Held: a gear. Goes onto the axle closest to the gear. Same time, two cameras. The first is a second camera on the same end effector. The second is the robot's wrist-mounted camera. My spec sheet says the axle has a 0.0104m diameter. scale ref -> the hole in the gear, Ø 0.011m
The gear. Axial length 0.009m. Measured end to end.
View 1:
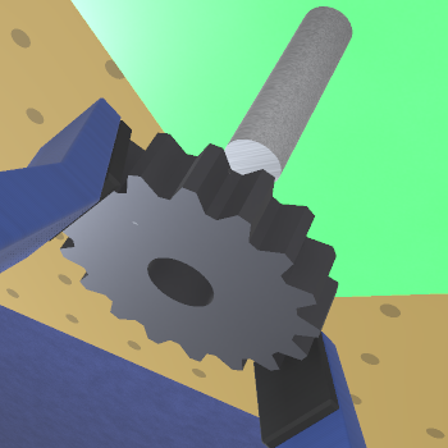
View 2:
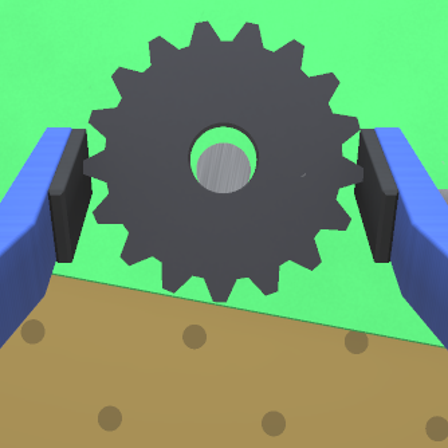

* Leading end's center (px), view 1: (204,240)
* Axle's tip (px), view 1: (252,162)
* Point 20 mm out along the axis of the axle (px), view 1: (203,249)
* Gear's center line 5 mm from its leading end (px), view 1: (190,264)
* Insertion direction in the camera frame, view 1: [0.41, -0.68, 0.60]
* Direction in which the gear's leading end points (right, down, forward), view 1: [0.41, -0.68, 0.60]
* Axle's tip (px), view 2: (223,170)
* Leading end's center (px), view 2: (223,159)
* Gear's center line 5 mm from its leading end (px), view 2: (223,158)
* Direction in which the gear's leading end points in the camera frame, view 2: [0.00, 0.11, 0.99]
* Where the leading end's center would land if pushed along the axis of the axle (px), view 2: (223,162)
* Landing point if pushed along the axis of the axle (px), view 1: (246,165)
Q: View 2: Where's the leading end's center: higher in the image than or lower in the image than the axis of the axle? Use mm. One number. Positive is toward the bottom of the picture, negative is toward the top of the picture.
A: -1.4
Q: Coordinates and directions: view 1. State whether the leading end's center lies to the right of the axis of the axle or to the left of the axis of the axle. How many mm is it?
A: Left, 0.6 mm
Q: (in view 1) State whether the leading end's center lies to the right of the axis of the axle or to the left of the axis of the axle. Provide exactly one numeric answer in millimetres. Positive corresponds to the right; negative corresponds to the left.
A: -0.6
